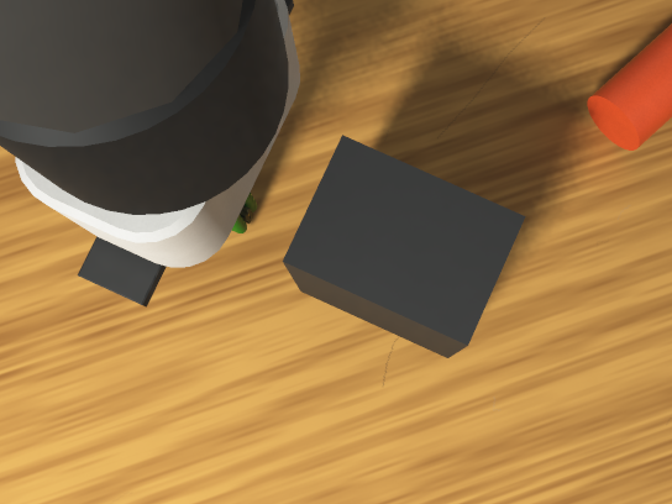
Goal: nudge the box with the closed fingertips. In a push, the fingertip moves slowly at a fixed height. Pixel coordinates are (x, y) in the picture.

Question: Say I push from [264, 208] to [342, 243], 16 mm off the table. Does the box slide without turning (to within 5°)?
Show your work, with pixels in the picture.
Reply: In the picture, it goes mostly right.
The center of mass is at [400, 258]. Projected to the push's height, it's at [398, 268].
The push's line passes through the center of mass.
Pushing right, through the center of mass, slides it with almost no turn.
Answer: Yes
